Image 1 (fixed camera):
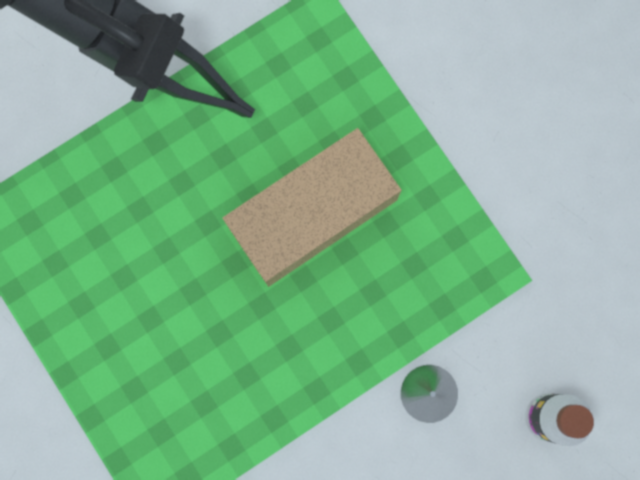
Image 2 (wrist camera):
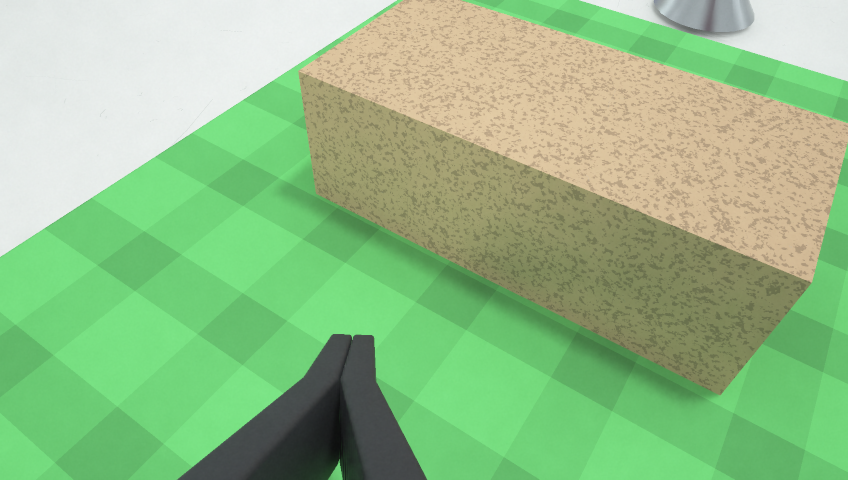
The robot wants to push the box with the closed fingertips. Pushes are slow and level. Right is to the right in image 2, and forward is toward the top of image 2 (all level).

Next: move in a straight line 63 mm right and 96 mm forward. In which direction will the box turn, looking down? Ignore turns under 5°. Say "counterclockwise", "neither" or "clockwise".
neither
